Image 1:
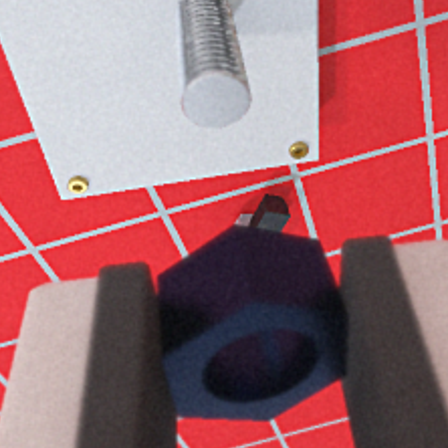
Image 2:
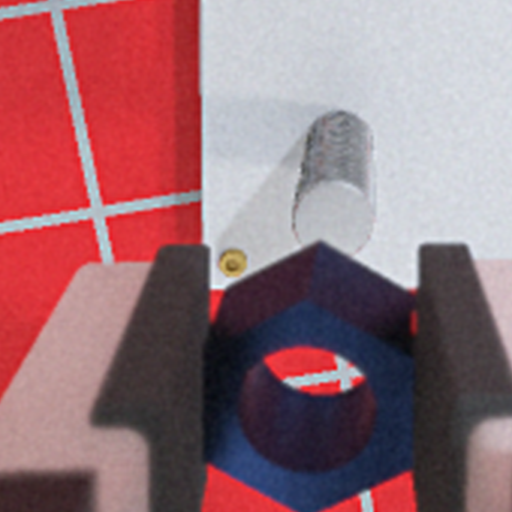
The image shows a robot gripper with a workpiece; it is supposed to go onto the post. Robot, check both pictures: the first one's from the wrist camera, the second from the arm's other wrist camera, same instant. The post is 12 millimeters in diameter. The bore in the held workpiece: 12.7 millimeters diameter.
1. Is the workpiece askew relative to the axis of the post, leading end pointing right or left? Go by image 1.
left

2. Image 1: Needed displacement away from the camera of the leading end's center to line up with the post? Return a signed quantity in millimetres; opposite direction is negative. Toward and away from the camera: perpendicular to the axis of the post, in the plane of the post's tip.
-3.2

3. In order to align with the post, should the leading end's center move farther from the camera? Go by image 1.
no

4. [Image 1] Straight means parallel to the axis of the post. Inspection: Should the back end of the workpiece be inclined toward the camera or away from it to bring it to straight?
The back end should be inclined 3° away from the camera.

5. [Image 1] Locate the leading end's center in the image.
(243, 285)

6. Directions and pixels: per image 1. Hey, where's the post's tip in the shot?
(216, 102)

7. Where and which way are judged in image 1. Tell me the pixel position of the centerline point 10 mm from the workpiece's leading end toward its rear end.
(261, 365)

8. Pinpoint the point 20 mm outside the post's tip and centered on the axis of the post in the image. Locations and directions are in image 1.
(230, 195)

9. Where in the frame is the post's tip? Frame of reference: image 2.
(333, 221)

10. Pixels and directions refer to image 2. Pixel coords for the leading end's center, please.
(320, 337)

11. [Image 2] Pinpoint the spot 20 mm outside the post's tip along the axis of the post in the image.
(326, 303)

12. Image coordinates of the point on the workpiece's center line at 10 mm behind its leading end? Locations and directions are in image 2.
(306, 410)

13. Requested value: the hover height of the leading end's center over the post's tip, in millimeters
31.4 mm

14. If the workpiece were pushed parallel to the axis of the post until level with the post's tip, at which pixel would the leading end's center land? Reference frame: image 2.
(333, 199)

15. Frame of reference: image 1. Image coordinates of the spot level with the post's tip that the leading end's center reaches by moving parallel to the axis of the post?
(218, 117)
